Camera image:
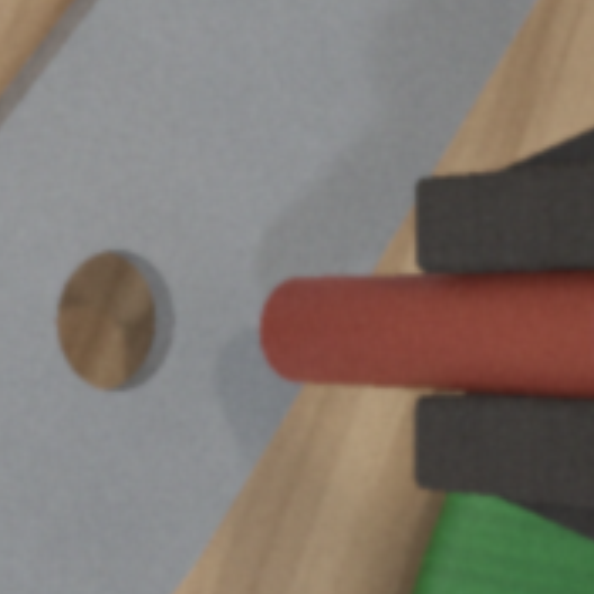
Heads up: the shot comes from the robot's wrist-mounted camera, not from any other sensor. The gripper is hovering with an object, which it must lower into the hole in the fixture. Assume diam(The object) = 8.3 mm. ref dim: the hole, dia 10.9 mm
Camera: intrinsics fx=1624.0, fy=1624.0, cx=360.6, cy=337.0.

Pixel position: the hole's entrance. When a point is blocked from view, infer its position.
(117, 320)

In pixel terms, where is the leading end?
(301, 329)

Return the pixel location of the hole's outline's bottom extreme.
(115, 392)

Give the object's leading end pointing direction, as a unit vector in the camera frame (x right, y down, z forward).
[-0.66, -0.01, 0.75]

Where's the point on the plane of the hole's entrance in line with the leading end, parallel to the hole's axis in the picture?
(230, 327)

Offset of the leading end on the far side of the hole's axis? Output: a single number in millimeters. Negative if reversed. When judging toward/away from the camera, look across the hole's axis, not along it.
11

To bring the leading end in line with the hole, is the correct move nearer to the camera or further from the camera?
nearer

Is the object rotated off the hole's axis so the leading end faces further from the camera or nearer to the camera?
further

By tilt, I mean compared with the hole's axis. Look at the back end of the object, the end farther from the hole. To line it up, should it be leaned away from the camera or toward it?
Away

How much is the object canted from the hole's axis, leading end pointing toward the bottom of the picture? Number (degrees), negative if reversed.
0
